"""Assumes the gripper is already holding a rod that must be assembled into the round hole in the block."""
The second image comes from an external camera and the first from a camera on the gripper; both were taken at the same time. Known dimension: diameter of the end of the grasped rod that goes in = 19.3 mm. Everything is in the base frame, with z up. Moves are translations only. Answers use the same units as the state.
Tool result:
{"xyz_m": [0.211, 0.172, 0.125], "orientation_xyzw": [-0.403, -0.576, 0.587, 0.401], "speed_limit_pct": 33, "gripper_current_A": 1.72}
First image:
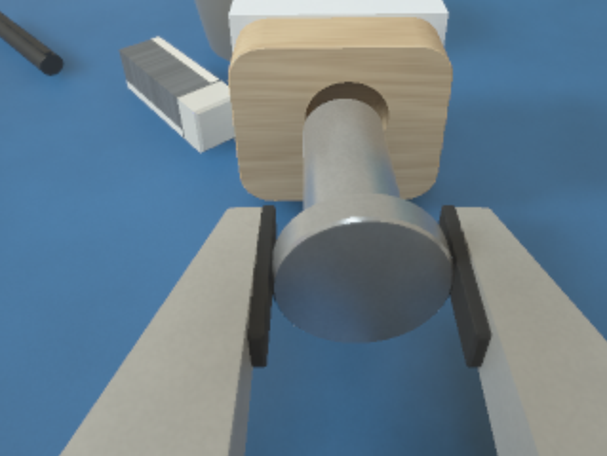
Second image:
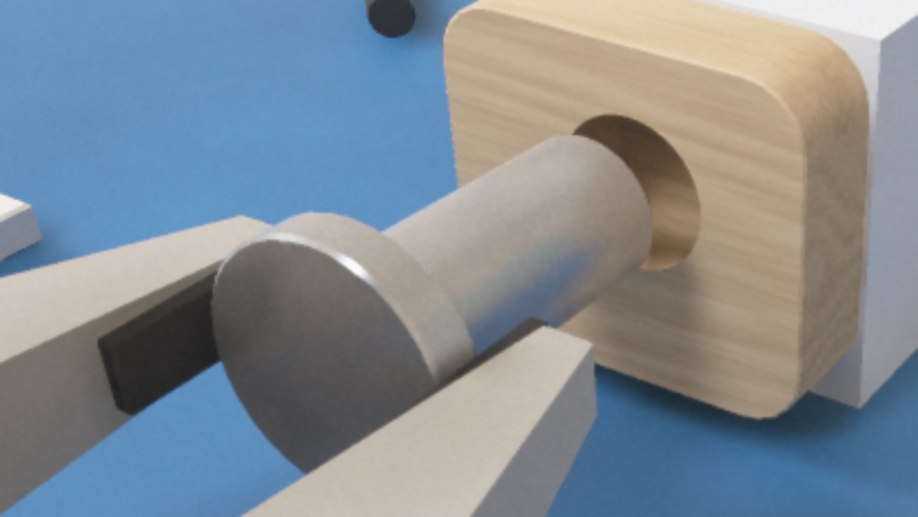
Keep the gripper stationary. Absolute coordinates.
[0.211, 0.172, 0.125]
